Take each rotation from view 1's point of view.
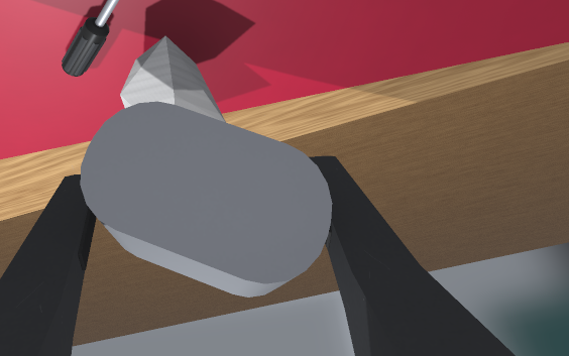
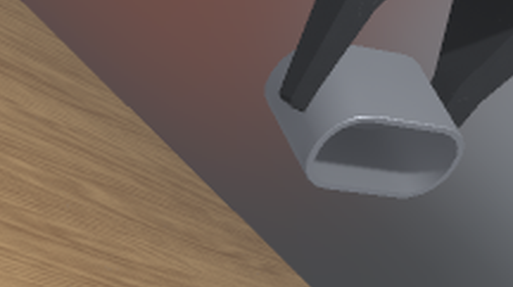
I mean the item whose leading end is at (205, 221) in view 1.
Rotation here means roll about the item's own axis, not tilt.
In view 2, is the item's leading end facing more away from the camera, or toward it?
Toward
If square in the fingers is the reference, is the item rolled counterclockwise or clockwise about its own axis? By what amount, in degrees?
24° clockwise
